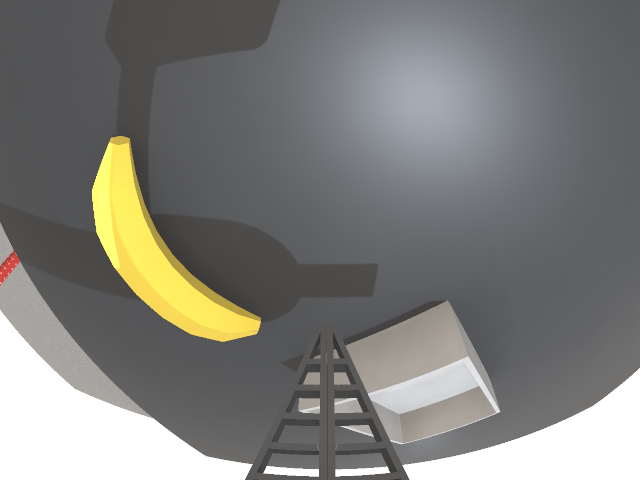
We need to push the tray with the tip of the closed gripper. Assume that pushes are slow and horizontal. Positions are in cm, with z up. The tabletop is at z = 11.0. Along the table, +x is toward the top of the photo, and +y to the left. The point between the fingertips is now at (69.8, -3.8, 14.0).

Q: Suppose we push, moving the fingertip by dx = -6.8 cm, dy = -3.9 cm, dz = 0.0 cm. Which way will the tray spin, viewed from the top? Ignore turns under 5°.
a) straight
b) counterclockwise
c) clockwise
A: a

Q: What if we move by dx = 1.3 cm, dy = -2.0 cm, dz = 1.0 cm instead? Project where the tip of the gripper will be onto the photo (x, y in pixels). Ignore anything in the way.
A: (374, 331)
